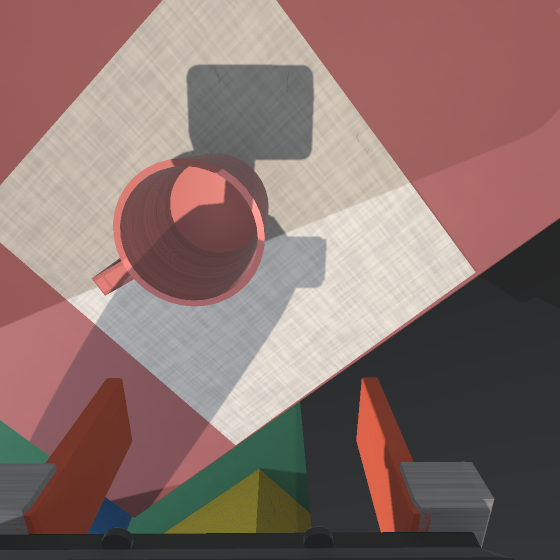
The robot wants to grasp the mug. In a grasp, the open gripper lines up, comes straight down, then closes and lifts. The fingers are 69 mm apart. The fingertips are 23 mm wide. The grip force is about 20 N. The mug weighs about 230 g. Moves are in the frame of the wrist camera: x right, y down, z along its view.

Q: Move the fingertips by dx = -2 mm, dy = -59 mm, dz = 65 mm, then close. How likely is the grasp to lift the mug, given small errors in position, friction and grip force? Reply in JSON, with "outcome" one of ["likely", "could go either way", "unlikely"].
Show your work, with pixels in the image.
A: Open fingertips: (180, 237) and (326, 237)
Their height above the table: 110 mm
Way in: clear.
Between the pads: nothing. They close 12 mm short of it.
Answer: {"outcome": "unlikely"}
